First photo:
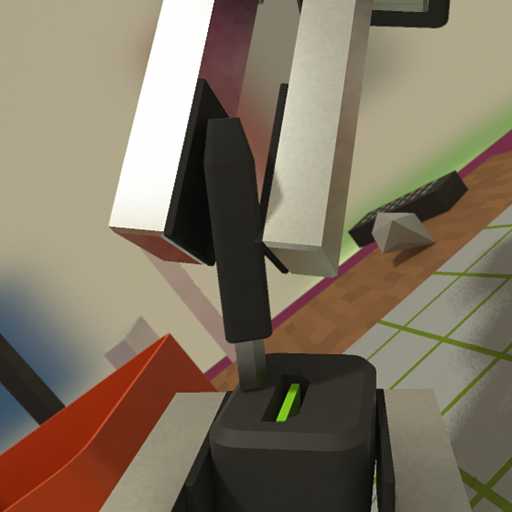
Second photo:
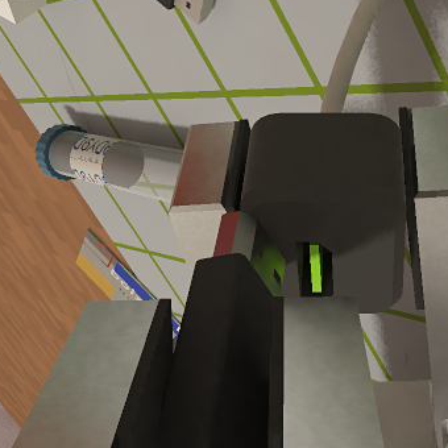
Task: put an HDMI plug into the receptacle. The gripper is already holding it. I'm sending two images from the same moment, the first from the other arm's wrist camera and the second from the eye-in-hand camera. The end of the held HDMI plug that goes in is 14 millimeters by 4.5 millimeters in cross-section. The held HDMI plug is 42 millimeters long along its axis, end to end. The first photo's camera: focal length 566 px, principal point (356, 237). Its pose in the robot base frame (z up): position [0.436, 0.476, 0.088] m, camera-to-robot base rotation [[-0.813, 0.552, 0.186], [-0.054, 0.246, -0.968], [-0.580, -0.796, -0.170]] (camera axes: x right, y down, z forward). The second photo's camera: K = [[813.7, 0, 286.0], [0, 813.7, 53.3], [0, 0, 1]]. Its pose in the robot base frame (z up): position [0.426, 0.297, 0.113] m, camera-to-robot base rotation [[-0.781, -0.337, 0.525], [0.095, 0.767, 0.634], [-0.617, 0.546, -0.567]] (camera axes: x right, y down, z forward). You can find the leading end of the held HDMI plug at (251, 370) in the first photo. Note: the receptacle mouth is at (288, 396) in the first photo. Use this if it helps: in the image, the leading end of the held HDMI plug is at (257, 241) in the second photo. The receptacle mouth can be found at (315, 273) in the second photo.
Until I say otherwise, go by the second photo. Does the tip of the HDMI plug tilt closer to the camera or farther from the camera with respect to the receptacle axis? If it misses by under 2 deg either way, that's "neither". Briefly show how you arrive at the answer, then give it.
Tip at (257, 241)
20 mm back along its center line: (234, 372)
If it were straight, that would be at (242, 371)
The difference has a component of 1.1 px farther from the camera
At about 4.34 px/mm, that's 1.1 / 4.34 = 0.3 mm
Its back end leans asin(0.3 / 20) = 1° that way, so its tip points closer to the camera
Answer: neither
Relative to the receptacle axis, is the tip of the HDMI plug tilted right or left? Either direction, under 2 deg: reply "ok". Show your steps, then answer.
Tip at (257, 241)
20 mm back along its center line: (234, 372)
If it were straight, that would be at (242, 371)
The difference has a component of 7.7 px left
At about 8.12 px/mm, that's 7.7 / 8.12 = 0.9 mm
Its back end leans asin(0.9 / 20) = 3° that way, so its tip points right
Answer: Right
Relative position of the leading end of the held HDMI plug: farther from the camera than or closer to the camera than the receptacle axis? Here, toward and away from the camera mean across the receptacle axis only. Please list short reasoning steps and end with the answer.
The second photo: tip at (257, 241), receptacle at (315, 273)
The first photo: tip at (251, 370), receptacle at (288, 396)
Let g be the gap along the axis, d the offset away from the second photo's camera, and s the offset to the right in the second photo
s ≈ -8.7 mm
In the second photo it looks -4.0 mm out along the axis: 0.81 g + 0.59 d + 0.03 s = -4.0
In the first photo it looks 4.7 mm out along the axis: 0.88 g - 0.45 d - 0.16 s = 4.7
Solving: g = 0.3 mm, d = -6.8 mm
Answer: Closer
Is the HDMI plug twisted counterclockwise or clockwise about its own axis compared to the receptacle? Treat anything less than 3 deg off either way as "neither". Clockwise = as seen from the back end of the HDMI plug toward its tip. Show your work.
Across its tip, its midline runs from (243, 243) to (272, 238)
Matched to the receptacle, that would run from (242, 240) to (273, 242)
So it's rolled about 20° counterclockwise
Answer: Counterclockwise
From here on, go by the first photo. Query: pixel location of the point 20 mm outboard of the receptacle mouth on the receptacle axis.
(282, 272)
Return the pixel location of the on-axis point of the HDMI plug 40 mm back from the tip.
(224, 131)
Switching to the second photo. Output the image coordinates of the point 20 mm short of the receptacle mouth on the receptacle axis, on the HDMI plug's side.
(309, 403)
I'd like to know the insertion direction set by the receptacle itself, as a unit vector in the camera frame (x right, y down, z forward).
[0.07, -0.62, 0.78]
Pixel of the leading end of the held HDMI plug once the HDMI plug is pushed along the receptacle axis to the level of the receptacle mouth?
(258, 239)
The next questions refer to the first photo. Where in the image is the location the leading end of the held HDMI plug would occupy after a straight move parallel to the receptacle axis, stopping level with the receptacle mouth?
(251, 372)
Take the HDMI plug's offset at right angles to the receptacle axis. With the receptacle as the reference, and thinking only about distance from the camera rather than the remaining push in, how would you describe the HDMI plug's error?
Further from the camera than the target
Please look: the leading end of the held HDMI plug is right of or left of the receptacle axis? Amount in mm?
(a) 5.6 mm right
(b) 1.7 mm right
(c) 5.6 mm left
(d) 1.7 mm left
c
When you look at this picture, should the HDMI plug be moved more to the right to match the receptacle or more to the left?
right
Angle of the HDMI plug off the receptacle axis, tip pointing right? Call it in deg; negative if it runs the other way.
3
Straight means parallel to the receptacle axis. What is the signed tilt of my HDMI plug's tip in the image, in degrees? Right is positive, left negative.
3°
